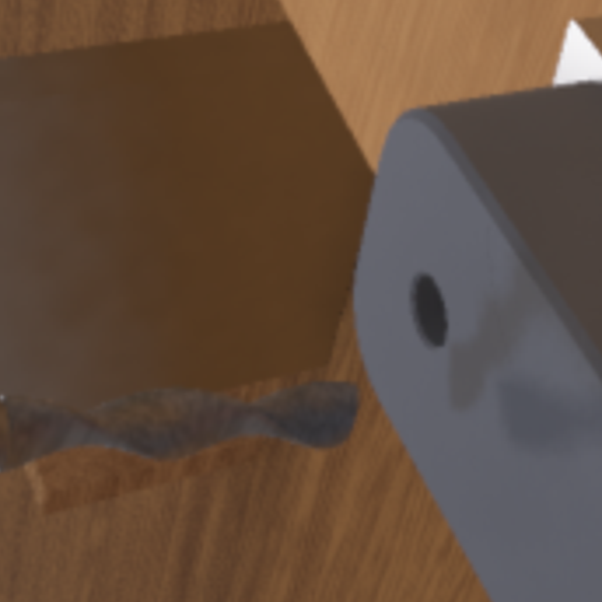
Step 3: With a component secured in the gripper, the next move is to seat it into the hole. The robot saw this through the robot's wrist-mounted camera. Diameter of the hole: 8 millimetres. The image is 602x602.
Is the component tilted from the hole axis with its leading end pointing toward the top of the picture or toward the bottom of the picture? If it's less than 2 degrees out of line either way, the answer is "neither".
down
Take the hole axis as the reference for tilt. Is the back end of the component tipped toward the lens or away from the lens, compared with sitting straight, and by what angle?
Toward the lens, 13°
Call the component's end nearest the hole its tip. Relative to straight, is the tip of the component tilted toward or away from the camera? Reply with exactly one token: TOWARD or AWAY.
AWAY
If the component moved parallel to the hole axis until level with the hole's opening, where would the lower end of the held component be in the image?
[441, 389]
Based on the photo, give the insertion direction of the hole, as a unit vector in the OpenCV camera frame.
[0.83, -0.14, 0.53]
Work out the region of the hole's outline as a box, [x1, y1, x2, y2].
[411, 275, 445, 347]
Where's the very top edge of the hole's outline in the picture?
[420, 275]
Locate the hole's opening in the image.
[428, 311]
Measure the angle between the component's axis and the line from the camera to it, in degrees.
56 degrees
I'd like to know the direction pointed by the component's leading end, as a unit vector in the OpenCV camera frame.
[0.72, 0.08, 0.69]
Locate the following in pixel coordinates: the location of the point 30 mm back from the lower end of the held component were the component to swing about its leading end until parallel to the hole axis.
[61, 487]
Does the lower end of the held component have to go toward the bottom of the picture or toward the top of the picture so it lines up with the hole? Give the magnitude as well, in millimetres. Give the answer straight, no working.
up, 8.6 mm
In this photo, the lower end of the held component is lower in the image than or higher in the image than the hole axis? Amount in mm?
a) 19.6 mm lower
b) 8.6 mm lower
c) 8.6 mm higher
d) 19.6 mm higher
b
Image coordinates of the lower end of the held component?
[347, 414]
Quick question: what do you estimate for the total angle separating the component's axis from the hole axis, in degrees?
16 degrees
